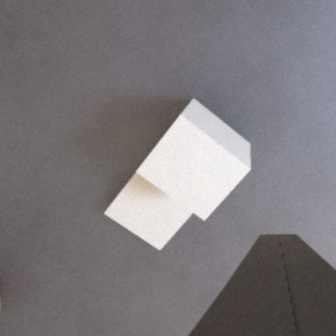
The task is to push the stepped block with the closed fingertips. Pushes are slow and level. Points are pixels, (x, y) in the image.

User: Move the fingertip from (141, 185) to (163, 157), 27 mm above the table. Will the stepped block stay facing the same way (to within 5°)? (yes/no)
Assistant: no
